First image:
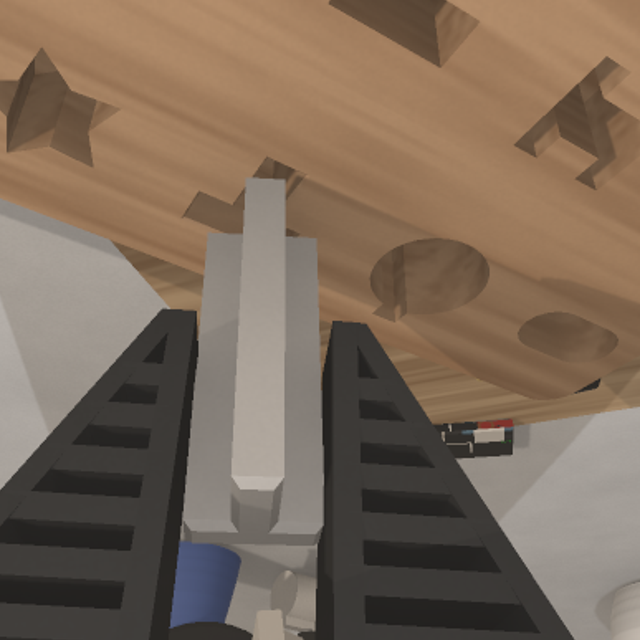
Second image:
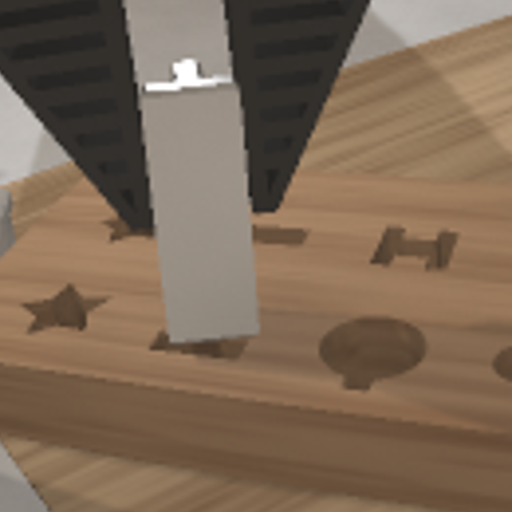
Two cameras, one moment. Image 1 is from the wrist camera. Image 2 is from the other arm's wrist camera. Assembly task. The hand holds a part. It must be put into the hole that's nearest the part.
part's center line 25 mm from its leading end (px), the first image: (260, 333)
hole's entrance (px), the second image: (209, 327)
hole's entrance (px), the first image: (259, 205)
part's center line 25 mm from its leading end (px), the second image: (201, 213)
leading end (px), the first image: (263, 217)
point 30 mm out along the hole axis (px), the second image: (190, 203)
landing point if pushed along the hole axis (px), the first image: (264, 208)
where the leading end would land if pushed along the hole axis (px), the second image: (213, 328)
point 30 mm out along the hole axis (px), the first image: (247, 351)
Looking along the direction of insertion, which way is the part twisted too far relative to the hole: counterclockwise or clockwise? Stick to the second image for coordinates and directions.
counterclockwise
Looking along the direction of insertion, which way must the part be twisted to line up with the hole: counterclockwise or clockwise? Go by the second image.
clockwise
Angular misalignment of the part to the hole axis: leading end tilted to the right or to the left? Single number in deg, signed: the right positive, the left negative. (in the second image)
-2
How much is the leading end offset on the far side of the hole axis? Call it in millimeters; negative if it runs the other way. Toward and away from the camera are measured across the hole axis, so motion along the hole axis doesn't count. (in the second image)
-0.5
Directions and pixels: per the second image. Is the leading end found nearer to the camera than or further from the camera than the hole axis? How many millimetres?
0.5 mm nearer
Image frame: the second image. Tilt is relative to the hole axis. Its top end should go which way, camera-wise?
Toward the camera.
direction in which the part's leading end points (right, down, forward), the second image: [0.09, 0.88, 0.47]
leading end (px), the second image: (212, 320)
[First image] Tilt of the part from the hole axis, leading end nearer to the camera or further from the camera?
further
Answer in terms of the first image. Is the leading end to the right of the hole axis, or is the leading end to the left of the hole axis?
right
